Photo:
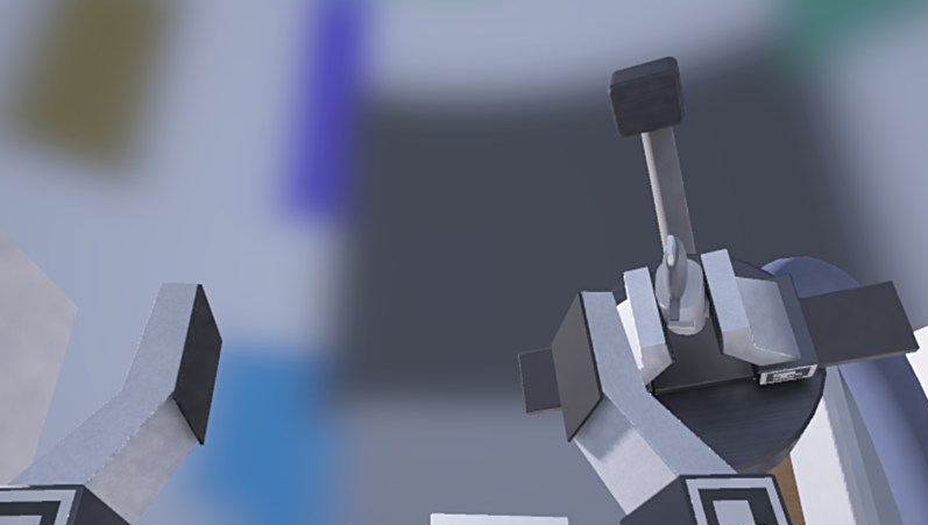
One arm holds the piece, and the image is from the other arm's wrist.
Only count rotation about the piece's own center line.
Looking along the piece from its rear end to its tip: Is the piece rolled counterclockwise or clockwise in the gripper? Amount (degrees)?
15° counterclockwise

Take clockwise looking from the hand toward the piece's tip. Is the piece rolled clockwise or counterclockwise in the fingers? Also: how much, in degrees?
15° counterclockwise

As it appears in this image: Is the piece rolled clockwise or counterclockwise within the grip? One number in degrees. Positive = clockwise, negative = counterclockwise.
15
